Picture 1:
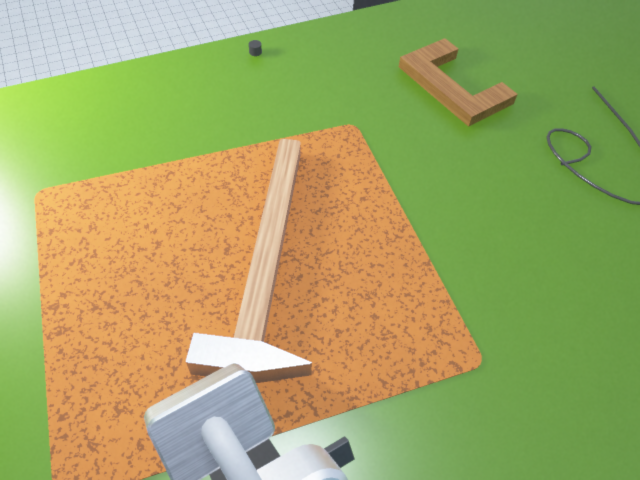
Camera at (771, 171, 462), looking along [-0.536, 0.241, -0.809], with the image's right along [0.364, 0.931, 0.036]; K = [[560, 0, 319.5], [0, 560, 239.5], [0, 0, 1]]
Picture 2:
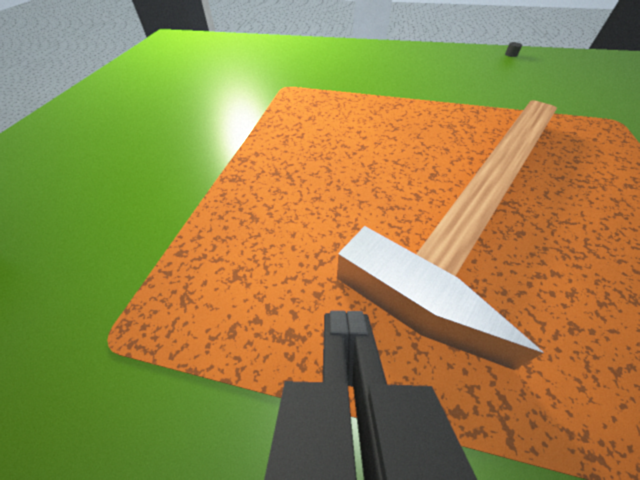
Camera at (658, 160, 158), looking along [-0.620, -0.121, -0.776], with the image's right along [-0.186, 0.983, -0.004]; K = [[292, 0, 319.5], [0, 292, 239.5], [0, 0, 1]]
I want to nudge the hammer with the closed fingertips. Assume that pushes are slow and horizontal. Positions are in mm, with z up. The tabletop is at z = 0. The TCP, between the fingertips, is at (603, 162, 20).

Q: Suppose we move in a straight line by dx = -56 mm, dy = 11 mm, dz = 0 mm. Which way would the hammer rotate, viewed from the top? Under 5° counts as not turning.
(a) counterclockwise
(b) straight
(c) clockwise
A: c

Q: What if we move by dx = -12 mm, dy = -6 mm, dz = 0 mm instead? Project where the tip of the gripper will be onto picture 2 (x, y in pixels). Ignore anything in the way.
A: (337, 310)

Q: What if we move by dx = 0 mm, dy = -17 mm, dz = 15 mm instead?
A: (310, 315)
